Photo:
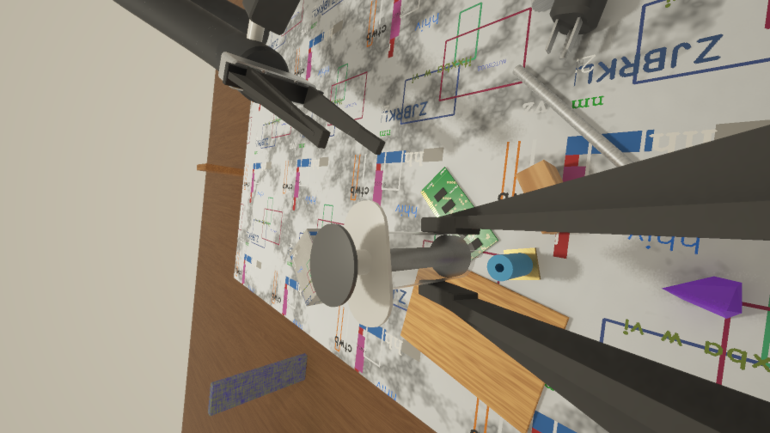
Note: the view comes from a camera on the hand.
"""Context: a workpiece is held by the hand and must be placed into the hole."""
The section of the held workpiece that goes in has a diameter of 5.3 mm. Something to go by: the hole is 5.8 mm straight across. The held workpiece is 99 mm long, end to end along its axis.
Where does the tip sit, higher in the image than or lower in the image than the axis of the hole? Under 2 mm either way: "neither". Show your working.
Tip at (479, 253), hole at (499, 267)
Gap along the axis ≈ 29.4 mm
Pushed straight in, it lands at (501, 251)
Its miss has a component of 15.8 px toward the top of the picture
Scale that way ≈ 1.59 px/mm
Offset = 15.8 / 1.59 = 9.9 mm
=> higher
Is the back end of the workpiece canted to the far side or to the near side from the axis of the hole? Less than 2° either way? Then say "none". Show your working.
Tip at (479, 253)
50 mm back along its center line: (422, 257)
If it were straight, that would be at (426, 257)
The difference has a component of 4.0 px to the far side
At about 1.78 px/mm, that's 4.0 / 1.78 = 2.2 mm
Its back end leans asin(2.2 / 50) = 3° that way, so its tip points to the near side
=> far side
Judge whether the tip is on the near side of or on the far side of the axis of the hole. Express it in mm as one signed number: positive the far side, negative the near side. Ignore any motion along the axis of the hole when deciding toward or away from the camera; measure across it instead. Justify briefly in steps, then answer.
Tip at (479, 253), hole at (499, 267)
Gap along the axis ≈ 29.4 mm
Pushed straight in, it lands at (501, 251)
Its miss has a component of 5.0 px to the near side
Scale that way ≈ 1.52 px/mm
Offset = 5.0 / 1.52 = 3.3 mm
=> -3.3
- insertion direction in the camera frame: [0.70, 0.06, 0.71]
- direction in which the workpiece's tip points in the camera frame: [0.74, 0.06, 0.68]
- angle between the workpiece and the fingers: 68°
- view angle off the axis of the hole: 24°
